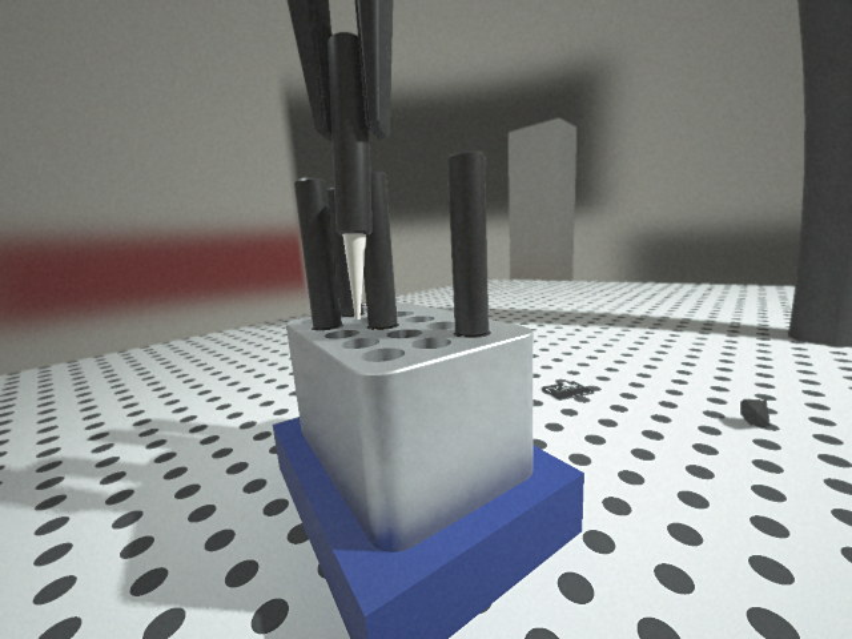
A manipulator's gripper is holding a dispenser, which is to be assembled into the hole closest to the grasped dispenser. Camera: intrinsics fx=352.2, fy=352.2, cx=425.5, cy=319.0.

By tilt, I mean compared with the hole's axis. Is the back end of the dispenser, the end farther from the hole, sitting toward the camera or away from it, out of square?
Away from it
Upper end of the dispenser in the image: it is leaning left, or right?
right
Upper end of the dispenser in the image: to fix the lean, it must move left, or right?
left
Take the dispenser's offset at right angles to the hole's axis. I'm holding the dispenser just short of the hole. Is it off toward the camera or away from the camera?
It's off away from the camera.
